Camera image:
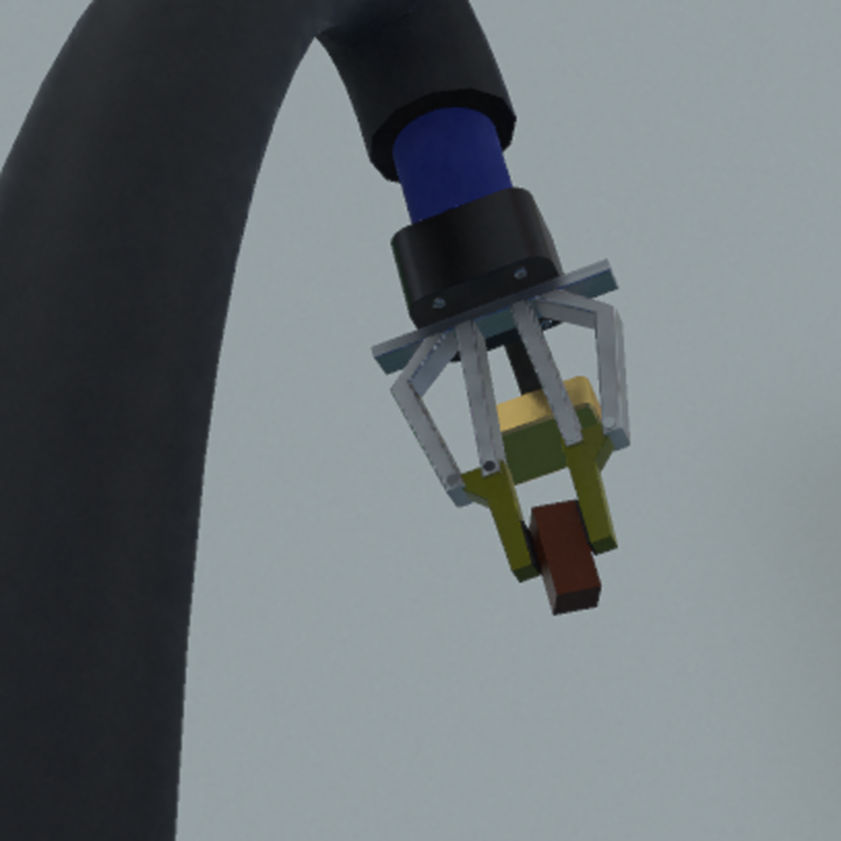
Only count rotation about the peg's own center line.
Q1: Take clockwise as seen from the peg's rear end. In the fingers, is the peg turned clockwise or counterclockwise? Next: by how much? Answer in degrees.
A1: counterclockwise, 19.8 deg
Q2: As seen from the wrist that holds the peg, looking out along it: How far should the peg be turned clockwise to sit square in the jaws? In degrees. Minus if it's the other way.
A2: +19.8
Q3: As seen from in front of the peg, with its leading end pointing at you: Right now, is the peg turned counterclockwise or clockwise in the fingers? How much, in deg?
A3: clockwise, 19.8 deg
